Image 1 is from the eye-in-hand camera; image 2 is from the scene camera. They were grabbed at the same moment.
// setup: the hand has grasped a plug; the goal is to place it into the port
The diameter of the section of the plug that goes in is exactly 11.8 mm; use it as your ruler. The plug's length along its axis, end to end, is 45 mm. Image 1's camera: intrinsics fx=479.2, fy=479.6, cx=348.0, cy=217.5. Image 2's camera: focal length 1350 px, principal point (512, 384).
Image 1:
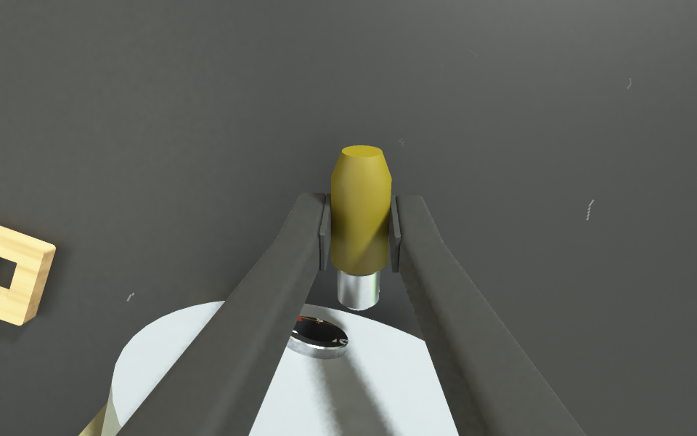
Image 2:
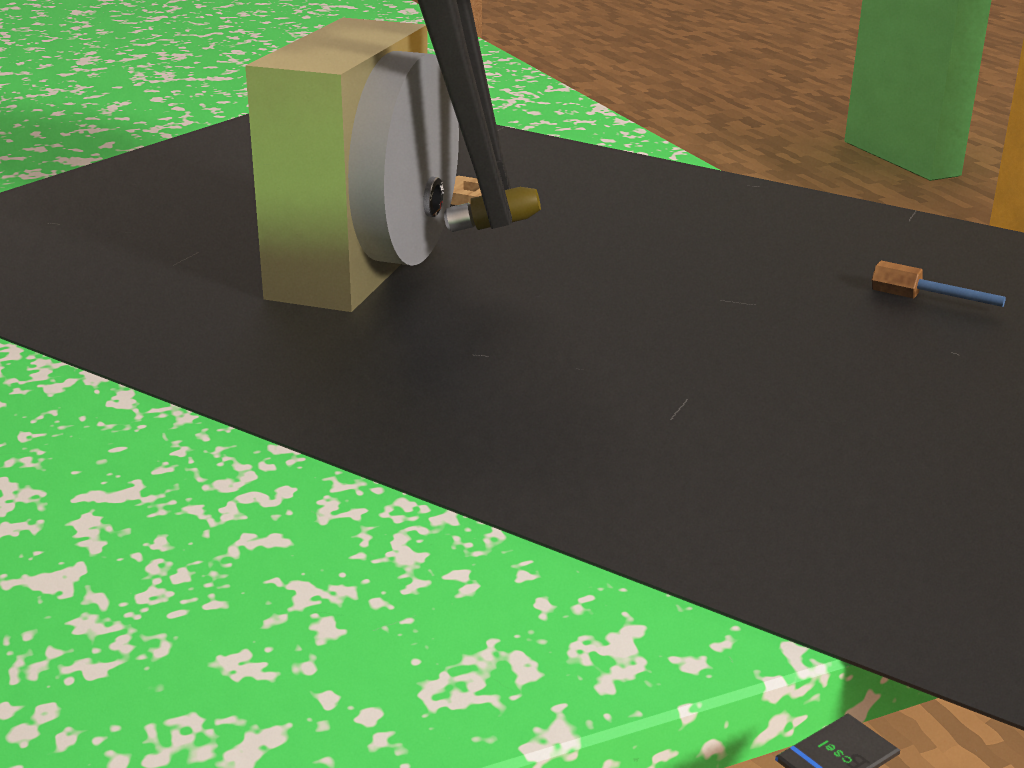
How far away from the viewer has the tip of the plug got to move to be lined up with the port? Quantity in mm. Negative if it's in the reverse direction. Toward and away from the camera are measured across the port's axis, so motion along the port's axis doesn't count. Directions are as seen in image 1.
-8

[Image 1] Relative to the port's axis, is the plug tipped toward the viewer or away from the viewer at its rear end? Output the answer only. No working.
Toward

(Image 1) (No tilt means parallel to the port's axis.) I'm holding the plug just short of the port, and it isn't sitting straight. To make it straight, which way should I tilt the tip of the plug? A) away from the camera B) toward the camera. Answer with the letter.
B

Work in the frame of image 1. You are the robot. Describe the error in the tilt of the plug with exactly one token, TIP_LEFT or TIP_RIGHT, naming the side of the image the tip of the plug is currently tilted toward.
TIP_RIGHT

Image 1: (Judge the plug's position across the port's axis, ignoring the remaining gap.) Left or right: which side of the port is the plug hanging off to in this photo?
right
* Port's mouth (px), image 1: (315, 330)
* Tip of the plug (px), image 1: (358, 301)
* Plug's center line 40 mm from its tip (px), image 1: (361, 170)
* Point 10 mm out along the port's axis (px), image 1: (324, 297)
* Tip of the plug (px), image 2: (446, 220)
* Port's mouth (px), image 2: (436, 197)
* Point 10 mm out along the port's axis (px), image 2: (456, 199)
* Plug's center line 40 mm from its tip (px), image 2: (528, 201)
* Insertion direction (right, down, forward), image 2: [-0.95, -0.15, 0.26]
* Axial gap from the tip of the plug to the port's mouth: 9 mm
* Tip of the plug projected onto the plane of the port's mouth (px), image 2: (429, 218)
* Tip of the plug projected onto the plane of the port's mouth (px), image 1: (350, 329)

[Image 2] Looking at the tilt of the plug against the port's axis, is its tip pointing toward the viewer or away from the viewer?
Toward

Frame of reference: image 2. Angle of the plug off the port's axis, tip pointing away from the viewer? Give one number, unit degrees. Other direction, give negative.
-8.0
